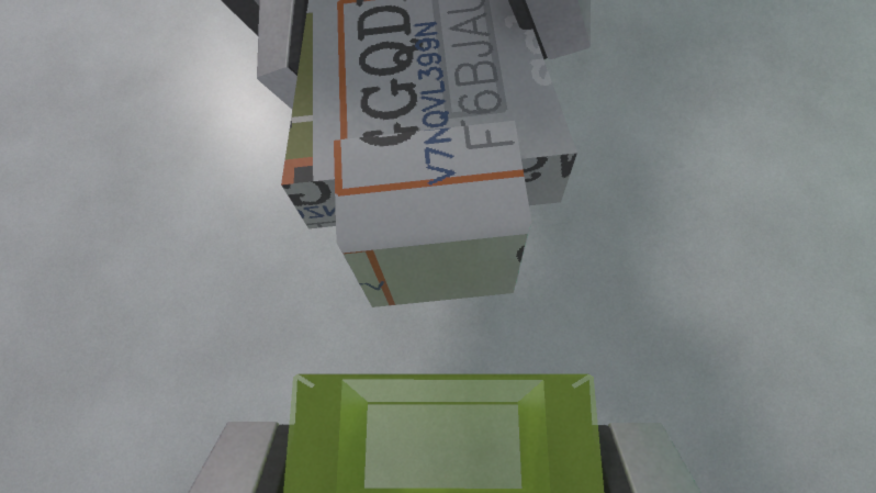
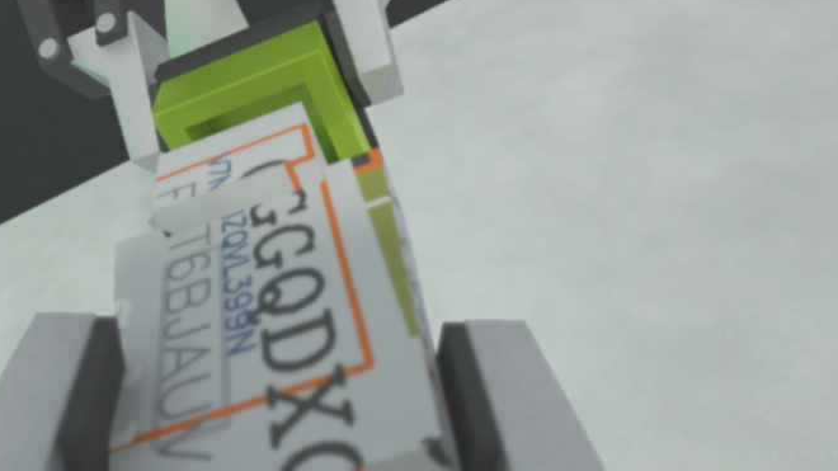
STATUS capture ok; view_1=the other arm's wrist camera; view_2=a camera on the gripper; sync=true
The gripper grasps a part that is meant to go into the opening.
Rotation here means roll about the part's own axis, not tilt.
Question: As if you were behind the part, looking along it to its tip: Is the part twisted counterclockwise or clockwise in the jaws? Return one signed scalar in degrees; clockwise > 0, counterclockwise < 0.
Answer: -22
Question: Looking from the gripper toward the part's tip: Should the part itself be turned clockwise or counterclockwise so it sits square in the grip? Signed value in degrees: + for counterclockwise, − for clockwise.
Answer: -22
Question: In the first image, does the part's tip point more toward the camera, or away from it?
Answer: Toward
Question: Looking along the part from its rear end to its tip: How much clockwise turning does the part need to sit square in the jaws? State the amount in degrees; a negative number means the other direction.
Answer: 22
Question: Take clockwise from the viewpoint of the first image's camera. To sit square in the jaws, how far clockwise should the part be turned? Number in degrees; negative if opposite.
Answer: -22
